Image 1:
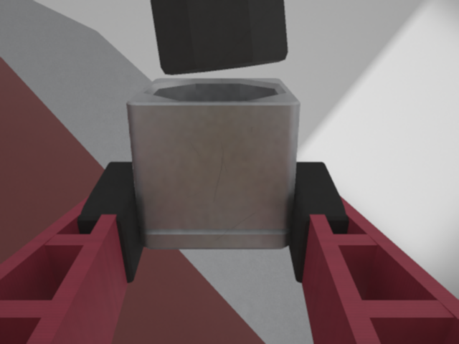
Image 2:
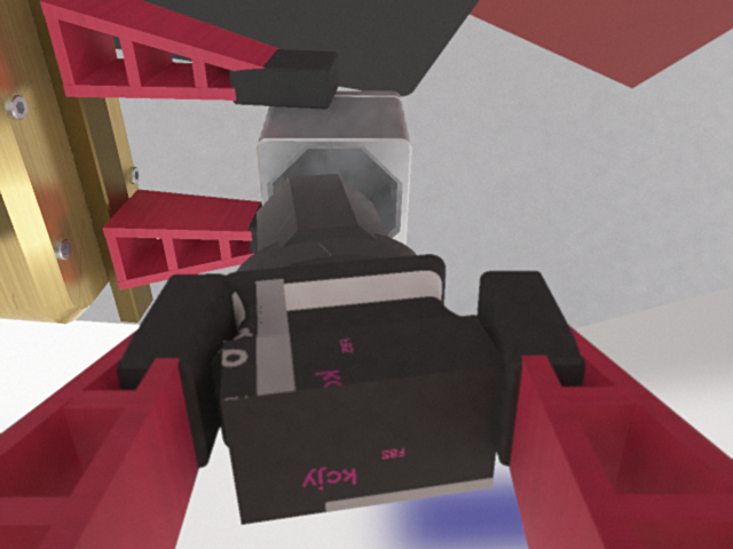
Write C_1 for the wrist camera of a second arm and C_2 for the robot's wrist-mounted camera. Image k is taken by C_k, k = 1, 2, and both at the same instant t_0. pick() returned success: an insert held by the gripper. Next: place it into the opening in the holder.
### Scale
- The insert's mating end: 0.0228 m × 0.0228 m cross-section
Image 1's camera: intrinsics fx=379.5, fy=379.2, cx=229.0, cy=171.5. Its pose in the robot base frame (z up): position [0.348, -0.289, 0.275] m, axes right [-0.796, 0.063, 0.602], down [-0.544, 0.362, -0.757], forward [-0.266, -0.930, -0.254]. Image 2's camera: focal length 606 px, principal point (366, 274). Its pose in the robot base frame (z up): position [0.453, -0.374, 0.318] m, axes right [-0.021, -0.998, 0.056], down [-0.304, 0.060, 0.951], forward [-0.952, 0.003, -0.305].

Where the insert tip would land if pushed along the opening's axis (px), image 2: (317, 216)
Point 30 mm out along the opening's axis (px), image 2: (332, 296)
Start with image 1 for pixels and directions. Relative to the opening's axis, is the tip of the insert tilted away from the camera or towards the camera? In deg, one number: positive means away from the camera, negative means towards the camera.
-8.4
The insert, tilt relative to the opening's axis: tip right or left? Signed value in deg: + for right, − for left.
6.6
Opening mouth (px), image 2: (335, 208)
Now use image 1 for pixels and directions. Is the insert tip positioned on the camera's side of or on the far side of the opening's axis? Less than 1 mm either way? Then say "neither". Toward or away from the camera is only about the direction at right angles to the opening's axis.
Camera's side
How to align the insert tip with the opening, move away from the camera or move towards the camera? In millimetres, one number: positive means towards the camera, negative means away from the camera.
-3.9
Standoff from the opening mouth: 4.4 mm
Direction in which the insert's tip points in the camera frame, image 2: [-0.17, -0.47, 0.87]
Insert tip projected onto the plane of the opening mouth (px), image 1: (225, 91)
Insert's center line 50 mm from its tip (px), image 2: (353, 381)
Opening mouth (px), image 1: (215, 88)
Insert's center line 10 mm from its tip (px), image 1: (218, 12)
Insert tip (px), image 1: (225, 67)
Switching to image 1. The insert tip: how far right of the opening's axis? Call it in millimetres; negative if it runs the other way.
1.8
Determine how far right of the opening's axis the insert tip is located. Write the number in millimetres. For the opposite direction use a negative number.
1.8
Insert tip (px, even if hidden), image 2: (316, 227)
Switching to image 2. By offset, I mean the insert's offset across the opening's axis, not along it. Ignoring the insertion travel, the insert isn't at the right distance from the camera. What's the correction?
Bring it closer to the camera.
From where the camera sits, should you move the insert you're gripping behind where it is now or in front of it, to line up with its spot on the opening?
In front
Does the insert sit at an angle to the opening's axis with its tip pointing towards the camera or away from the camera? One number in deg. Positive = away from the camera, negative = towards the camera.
7.5
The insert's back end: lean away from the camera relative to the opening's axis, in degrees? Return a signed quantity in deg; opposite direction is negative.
-7.5
